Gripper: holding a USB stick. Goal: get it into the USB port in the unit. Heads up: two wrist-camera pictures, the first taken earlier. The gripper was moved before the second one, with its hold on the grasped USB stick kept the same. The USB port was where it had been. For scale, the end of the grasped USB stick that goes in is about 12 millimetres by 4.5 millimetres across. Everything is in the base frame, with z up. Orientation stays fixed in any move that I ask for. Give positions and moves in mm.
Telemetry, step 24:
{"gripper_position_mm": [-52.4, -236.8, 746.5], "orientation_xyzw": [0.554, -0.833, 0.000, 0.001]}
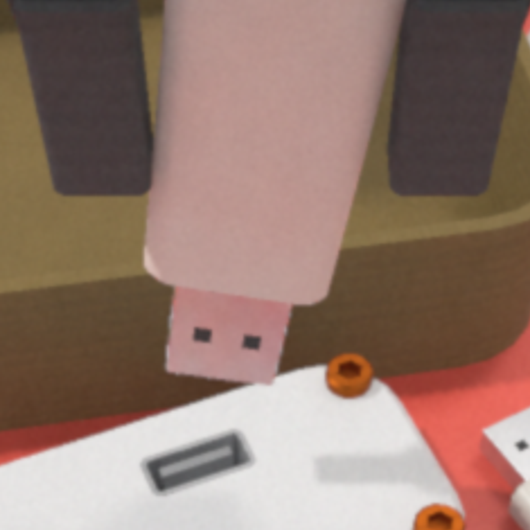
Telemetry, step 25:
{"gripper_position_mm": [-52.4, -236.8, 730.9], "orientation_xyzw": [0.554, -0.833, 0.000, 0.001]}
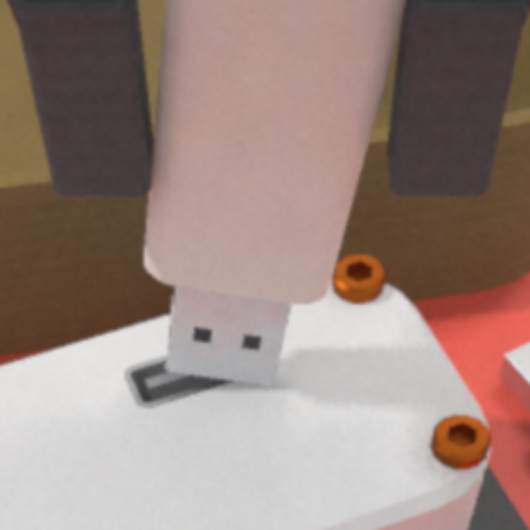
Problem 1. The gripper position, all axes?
[-52.4, -236.8, 730.9]
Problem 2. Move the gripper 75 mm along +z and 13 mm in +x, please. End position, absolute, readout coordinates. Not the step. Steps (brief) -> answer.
Now at [-52.4, -236.8, 730.9]
Move by [13.0, 0.0, 75.0]
x: -52.4 + 13.0 = -39.4
y: -236.8 + 0.0 = -236.8
z: 730.9 + 75.0 = 805.9
So: [-39.4, -236.8, 805.9]
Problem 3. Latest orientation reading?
[0.554, -0.833, 0.000, 0.001]
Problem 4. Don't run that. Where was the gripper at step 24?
[-52.4, -236.8, 746.5]
